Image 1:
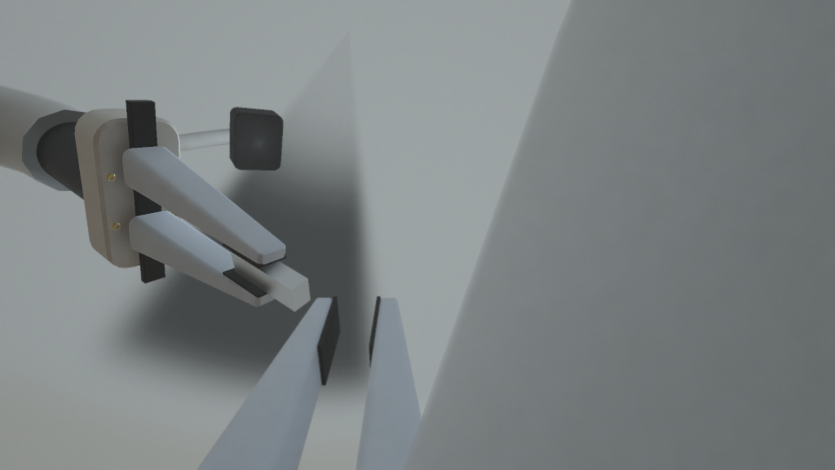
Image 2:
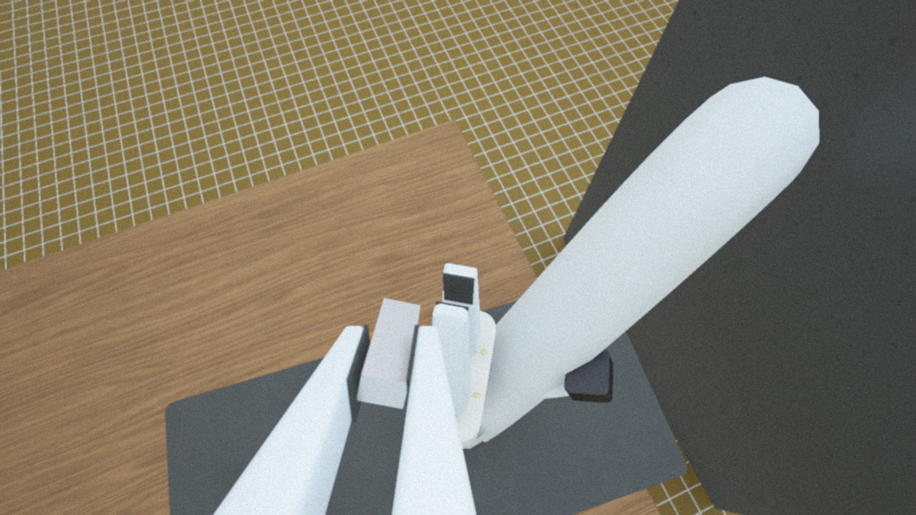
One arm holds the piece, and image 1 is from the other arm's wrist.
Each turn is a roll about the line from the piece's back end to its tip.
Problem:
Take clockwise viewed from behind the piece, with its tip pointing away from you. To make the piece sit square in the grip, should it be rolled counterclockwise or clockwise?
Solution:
counterclockwise
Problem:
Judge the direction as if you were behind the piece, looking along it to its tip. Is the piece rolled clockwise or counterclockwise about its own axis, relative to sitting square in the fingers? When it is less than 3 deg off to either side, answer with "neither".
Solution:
clockwise
